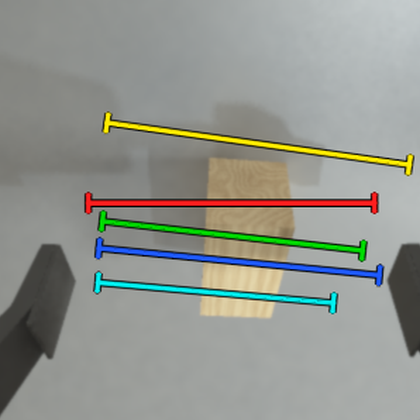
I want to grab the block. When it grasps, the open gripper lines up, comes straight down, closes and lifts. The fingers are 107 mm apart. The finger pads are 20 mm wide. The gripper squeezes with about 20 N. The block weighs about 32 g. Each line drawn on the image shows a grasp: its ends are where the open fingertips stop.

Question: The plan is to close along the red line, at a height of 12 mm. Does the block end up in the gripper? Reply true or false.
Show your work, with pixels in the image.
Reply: Open fingertips: [88, 203] and [374, 202]
Way in: clear.
The fingers overlap it by 21 mm from their tips.
Width at the pads: 29 mm
Once gripped, the pads press on it head-on.
Weight: about 32 g
Center of mass: [241, 241], 17 mm horizontally from the middle of where it's gripped
The pads can hold that.
Answer: true
